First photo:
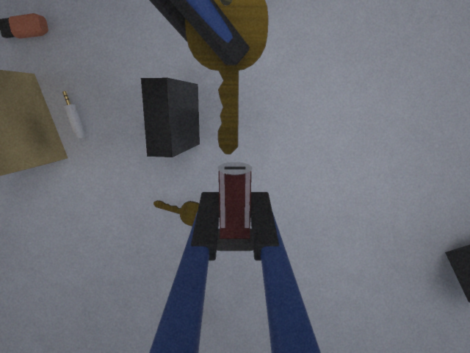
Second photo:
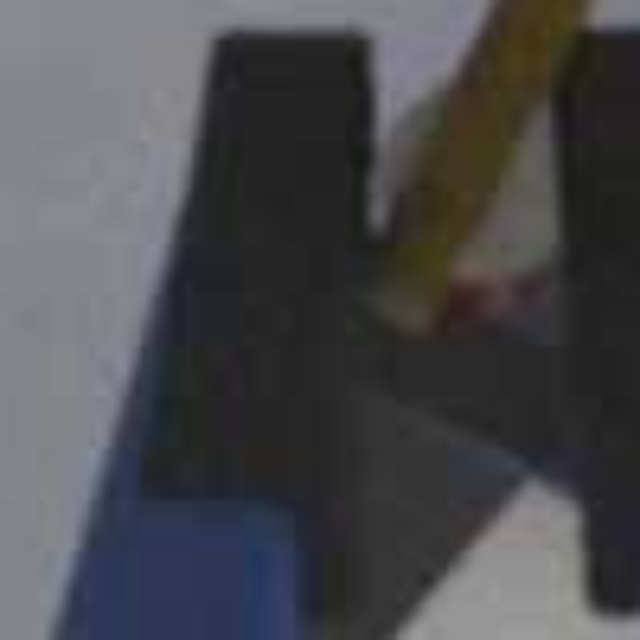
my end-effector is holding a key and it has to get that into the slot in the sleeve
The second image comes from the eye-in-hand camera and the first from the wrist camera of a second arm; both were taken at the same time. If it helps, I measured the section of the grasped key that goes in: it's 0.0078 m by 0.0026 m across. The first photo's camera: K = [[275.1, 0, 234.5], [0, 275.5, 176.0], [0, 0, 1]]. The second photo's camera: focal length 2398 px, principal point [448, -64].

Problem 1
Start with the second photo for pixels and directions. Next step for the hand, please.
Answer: Tilt the key's tail end 3° left, pivoting on its tip. Roll it 3° counterclockwise, as seen from its tail end. Shift the key 0.8 mm right and 2.5 mm up in the image. Then guide it straight in.
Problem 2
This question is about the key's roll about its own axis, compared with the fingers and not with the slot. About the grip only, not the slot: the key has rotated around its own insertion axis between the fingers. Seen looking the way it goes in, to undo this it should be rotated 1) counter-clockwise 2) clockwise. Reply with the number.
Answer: 1
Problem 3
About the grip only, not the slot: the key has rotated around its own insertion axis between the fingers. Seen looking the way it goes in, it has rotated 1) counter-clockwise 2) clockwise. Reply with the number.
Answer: 2
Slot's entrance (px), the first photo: [234, 168]
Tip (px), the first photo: [228, 153]
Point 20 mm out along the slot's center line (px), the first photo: [234, 117]
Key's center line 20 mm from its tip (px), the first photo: [227, 100]
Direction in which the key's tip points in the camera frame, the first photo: [0.00, 0.90, 0.44]
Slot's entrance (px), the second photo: [479, 178]
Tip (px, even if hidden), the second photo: [466, 199]
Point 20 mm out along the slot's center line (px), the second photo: [480, 117]
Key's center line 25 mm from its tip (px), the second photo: [492, 130]
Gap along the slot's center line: 6.4 mm
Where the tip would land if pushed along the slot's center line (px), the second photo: [466, 216]
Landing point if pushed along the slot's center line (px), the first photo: [228, 168]
